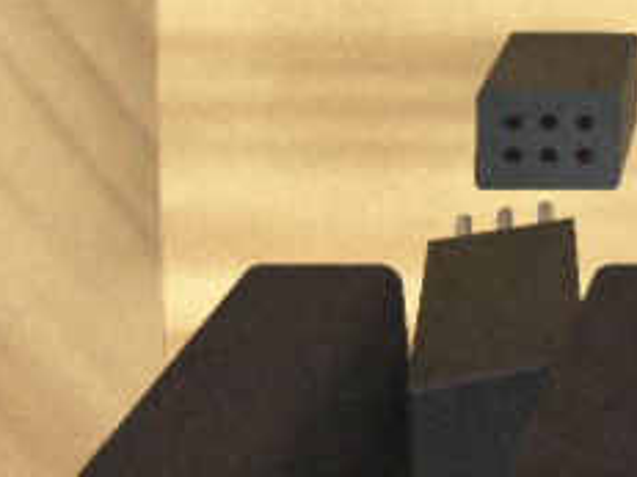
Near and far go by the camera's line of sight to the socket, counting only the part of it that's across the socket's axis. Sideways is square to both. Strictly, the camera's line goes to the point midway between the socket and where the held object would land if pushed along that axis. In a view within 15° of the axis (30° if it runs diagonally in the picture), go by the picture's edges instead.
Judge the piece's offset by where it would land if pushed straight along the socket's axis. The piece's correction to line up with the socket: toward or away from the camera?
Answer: Toward
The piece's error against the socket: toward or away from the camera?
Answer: Away
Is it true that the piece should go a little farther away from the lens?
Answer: No
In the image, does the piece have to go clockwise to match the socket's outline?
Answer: Yes.
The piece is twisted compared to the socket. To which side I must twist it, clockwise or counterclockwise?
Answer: Clockwise
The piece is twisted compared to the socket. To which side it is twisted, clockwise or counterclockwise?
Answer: Counterclockwise
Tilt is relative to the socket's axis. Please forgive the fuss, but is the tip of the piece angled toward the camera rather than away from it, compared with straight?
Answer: No
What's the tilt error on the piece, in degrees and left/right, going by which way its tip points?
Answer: 9° left
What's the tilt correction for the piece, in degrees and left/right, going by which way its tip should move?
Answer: 9° right
